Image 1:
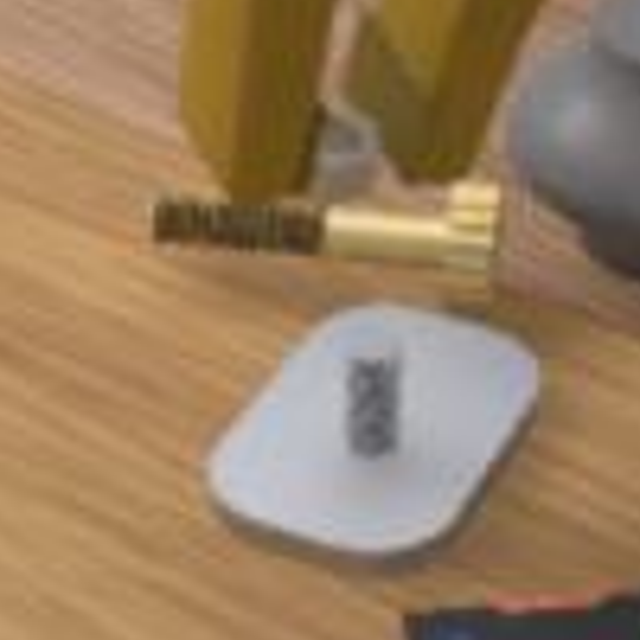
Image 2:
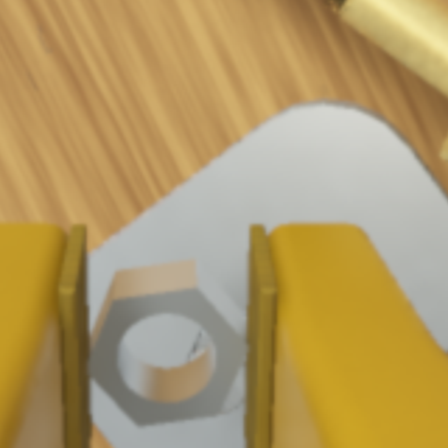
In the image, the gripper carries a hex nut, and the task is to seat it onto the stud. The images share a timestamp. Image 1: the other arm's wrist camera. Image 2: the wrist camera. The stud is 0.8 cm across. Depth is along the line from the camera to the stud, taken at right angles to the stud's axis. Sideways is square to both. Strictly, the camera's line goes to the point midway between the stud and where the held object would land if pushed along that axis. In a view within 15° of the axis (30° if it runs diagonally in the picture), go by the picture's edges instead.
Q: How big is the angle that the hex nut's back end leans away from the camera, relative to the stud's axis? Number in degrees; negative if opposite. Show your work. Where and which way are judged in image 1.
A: Leading end at (319, 175)
10 mm back along its center line: (336, 114)
If it were straight, that would be at (319, 110)
The difference has a component of 2.6 px toward the camera
At about 4.1 px/mm, that's 2.6 / 4.1 = 0.6 mm
Its back end leans asin(0.6 / 10) = 3° that way, so its leading end points away from the camera
Answer: -3
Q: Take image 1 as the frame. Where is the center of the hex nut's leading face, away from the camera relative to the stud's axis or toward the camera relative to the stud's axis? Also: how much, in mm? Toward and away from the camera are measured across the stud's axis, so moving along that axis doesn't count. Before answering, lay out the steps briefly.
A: Image 1: leading end at (319, 175), stud at (372, 344)
Image 2: leading end at (166, 325), stud at (213, 382)
Let g be the gap along the axis, d the offset away from image 1's camera, and s the offset to the right in image 1
s ≈ -7.1 mm
In image 1 it looks 22.1 mm out along the axis: 0.8 g + 0.6 d + 0.01 s = 22.1
In image 2 it looks -3.2 mm out along the axis: 0.35 g - 0.93 d + 0.09 s = -3.2
Solving: g = 20.0 mm, d = 10.3 mm
Answer: 10.3 mm away
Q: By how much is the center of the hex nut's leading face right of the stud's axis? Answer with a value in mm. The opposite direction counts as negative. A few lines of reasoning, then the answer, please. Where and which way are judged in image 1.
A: Leading end at (319, 175), stud at (372, 344)
Gap along the axis ≈ 20.0 mm
Pushed straight on, it lands at (320, 299)
Its miss has a component of 52.5 px left
Scale that way ≈ 7.4 px/mm
Offset = 52.5 / 7.4 = 7.1 mm
Answer: -7.1
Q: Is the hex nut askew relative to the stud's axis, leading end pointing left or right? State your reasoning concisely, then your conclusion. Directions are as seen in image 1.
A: Leading end at (319, 175)
10 mm back along its center line: (336, 114)
If it were straight, that would be at (319, 110)
The difference has a component of 16.9 px right
At about 7.76 px/mm, that's 16.9 / 7.76 = 2.2 mm
Its back end leans asin(2.2 / 10) = 13° that way, so its leading end points left
Answer: Left
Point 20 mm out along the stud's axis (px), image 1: (374, 219)
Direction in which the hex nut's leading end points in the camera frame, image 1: [-0.23, 0.72, 0.66]
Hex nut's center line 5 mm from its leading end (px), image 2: (166, 349)
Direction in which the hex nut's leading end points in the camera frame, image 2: [0.00, -0.37, 0.93]
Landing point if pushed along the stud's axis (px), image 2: (198, 274)
